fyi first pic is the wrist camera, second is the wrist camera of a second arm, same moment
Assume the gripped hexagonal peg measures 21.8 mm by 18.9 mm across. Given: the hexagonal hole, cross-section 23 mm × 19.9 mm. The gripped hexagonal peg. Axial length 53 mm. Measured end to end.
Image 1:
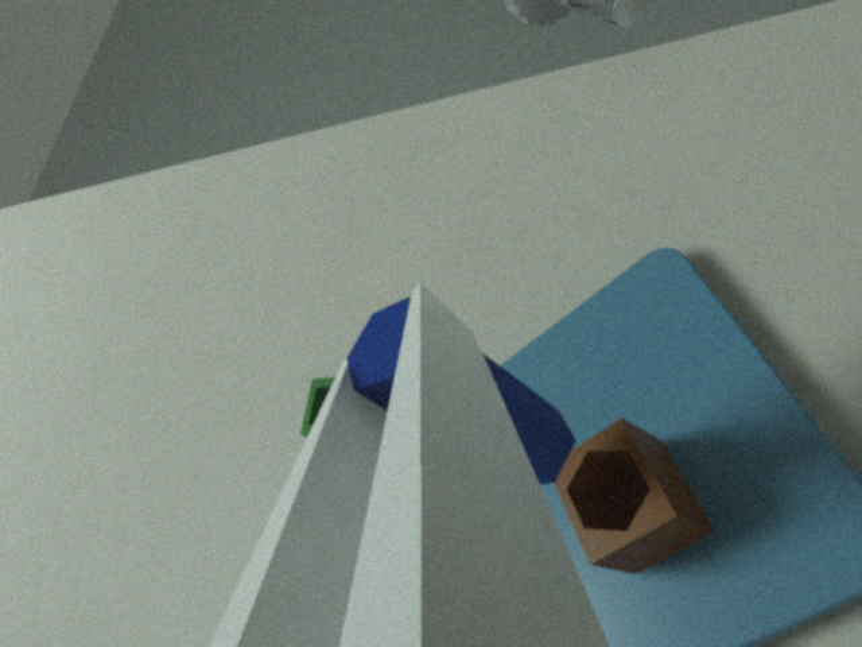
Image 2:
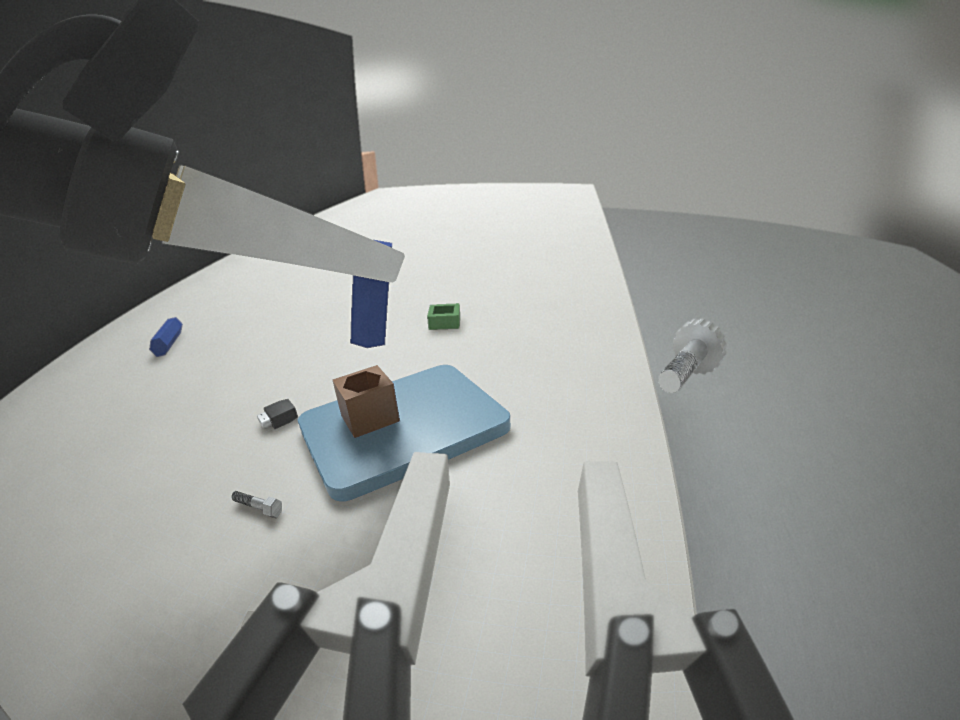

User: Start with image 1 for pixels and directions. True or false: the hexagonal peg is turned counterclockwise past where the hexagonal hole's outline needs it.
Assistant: True
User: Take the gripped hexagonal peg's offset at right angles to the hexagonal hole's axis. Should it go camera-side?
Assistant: Yes.
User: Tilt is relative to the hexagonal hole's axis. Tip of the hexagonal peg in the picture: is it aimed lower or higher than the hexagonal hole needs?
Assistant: lower
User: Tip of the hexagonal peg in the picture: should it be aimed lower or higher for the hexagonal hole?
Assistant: higher
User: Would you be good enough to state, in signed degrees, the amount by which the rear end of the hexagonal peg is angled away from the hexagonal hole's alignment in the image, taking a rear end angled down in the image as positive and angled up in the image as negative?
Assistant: -8°
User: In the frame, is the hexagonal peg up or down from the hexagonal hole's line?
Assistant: It's up from the line in the frame.
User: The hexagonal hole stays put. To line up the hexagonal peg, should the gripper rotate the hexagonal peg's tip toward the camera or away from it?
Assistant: Rotate the tip 8° away from the camera.
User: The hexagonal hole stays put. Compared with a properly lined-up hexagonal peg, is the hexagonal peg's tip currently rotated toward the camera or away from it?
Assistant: The tip is rotated 8° toward the camera.
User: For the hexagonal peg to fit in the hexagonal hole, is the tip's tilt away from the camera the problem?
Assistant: No
